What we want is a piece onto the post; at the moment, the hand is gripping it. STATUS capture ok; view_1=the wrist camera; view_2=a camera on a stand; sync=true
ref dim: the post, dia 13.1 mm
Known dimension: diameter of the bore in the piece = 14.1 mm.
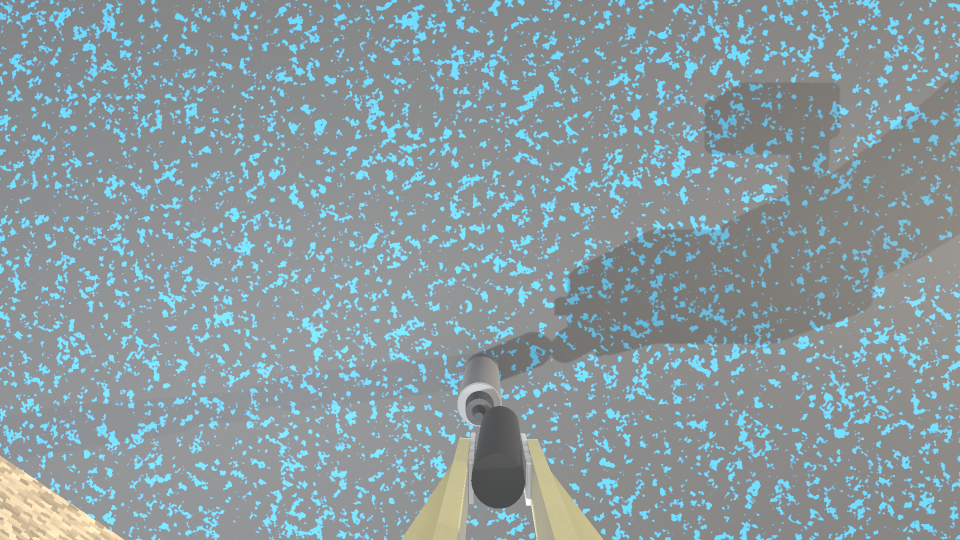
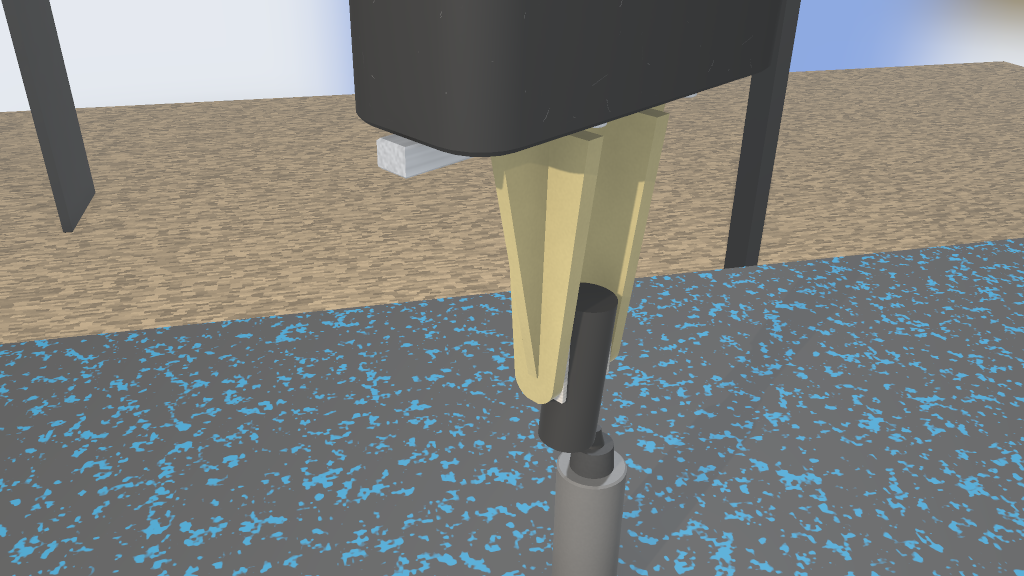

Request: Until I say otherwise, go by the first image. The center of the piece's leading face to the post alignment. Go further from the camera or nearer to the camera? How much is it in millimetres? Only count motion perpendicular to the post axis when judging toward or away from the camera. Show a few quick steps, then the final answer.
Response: The first image: leading end at (500, 425), post at (478, 417)
The second image: leading end at (566, 435), post at (594, 427)
Let g be the gap along the axis, d the offset away from the first image's camera, and s the offset to the right in the first image
s ≈ 8.9 mm
In the first image it looks 2.5 mm out along the axis: 0.39 g + 0.92 d - 0.06 s = 2.5
In the second image it looks -2.7 mm out along the axis: 0.8 g + 0.35 d - 0.49 s = -2.7
Solving: g = 0.8 mm, d = 3.0 mm
Final answer: nearer, 3.0 mm
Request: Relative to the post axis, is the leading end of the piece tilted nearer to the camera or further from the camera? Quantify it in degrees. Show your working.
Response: If it were straight, the piece would be seen about 24° from end-on
It's seen about 20° from end-on
Its tail end leans 24 - 20 = 4° nearer to the camera, so its leading end points further from the camera
Final answer: further, 4°
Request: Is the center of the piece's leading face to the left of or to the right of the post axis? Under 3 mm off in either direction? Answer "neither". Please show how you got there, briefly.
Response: Leading end at (500, 425), post at (478, 417)
Gap along the axis ≈ 0.7 mm
Pushed straight on, it lands at (500, 424)
Its miss has a component of 21.2 px to the right
Scale that way ≈ 2.37 px/mm
Offset = 21.2 / 2.37 = 8.9 mm
Final answer: right
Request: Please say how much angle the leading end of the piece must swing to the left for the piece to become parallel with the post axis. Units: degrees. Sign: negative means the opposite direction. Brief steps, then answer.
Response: Leading end at (500, 425)
30 mm back along its center line: (498, 458)
If it were straight, that would be at (502, 464)
The difference has a component of 4.0 px to the left
At about 2.96 px/mm, that's 4.0 / 2.96 = 1.4 mm
Its tail end leans asin(1.4 / 30) = 3° that way, so its leading end points to the right
Final answer: 3
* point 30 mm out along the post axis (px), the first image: (476, 454)
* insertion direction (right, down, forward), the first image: [0.02, -0.02, 1.00]
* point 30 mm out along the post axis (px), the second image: (600, 337)
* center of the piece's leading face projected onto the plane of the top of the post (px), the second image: (566, 437)
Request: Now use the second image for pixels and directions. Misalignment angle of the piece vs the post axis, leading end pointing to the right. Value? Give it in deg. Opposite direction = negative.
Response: -4
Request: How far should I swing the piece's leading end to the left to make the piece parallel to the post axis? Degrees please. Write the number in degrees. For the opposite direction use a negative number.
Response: -4
